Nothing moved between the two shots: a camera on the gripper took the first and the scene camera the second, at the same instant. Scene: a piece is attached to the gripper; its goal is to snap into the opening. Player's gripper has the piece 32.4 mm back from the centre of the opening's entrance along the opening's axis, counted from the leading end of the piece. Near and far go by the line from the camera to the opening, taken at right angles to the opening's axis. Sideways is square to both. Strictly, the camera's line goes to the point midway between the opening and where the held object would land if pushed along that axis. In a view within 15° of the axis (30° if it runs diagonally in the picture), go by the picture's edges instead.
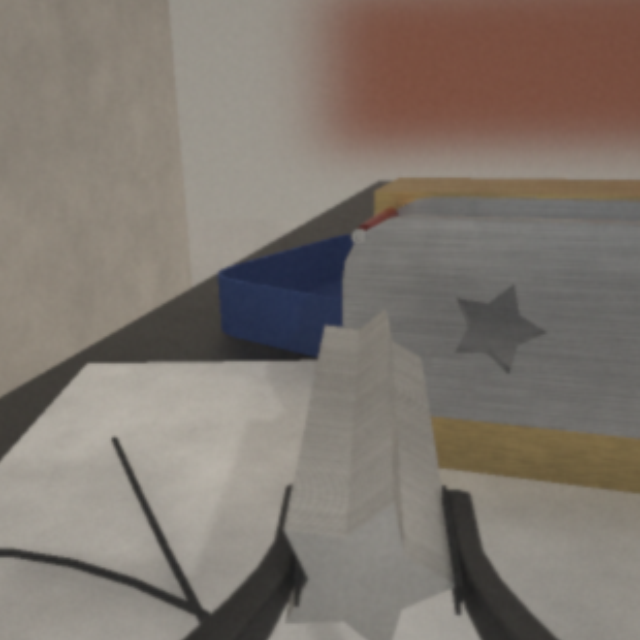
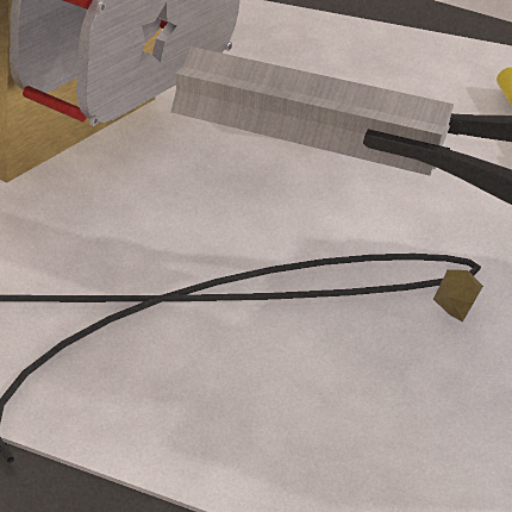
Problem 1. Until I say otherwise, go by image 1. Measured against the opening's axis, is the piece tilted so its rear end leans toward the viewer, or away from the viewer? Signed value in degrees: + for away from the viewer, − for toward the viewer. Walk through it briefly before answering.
Tip at (367, 356)
50 mm back along its center line: (365, 445)
If it were straight, that would be at (298, 441)
The difference has a component of 27.2 px toward the viewer
At about 4.51 px/mm, that's 27.2 / 4.51 = 6.0 mm
Its rear end leans asin(6.0 / 50) = 7° that way, so its tip points away from the viewer
Answer: -7
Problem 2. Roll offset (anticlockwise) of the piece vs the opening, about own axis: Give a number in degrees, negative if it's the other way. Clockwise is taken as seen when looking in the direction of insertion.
-2
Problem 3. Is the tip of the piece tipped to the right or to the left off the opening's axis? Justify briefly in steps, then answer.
Tip at (367, 356)
50 mm back along its center line: (365, 445)
If it were straight, that would be at (298, 441)
The difference has a component of 58.8 px to the right
At about 5.27 px/mm, that's 58.8 / 5.27 = 11.2 mm
Its rear end leans asin(11.2 / 50) = 13° that way, so its tip points to the left
Answer: left
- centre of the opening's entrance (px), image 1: (495, 328)
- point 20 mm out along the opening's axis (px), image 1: (485, 352)
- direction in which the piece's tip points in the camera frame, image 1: [0.08, -0.34, 0.94]
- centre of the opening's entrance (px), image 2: (157, 36)
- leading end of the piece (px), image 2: (183, 82)
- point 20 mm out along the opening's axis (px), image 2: (198, 51)
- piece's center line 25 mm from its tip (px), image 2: (248, 97)
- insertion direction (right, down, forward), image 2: [-0.72, -0.42, 0.55]
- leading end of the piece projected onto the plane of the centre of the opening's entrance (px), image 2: (114, 55)
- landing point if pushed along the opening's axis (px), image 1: (398, 318)
